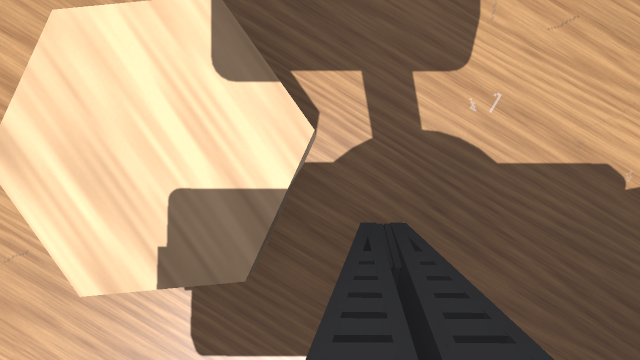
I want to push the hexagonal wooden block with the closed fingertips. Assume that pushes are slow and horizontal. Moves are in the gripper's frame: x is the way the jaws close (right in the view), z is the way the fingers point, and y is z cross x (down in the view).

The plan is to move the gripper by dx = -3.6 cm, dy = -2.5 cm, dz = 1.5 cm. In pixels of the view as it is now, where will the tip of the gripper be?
(256, 138)

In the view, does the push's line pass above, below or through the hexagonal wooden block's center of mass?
Above it

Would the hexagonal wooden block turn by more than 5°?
Yes.
